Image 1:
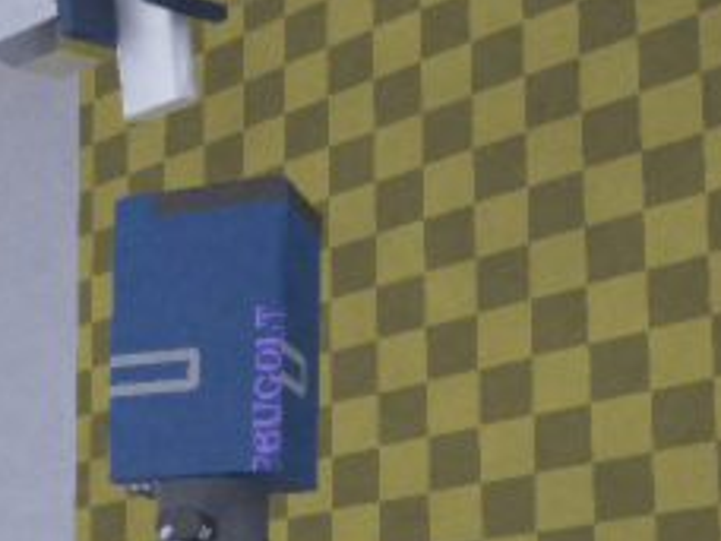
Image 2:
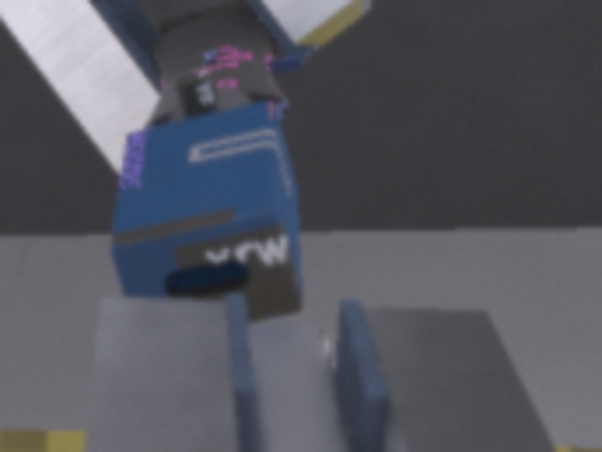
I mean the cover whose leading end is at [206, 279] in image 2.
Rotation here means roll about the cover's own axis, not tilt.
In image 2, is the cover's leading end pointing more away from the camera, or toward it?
Toward
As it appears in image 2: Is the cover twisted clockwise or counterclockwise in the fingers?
Clockwise
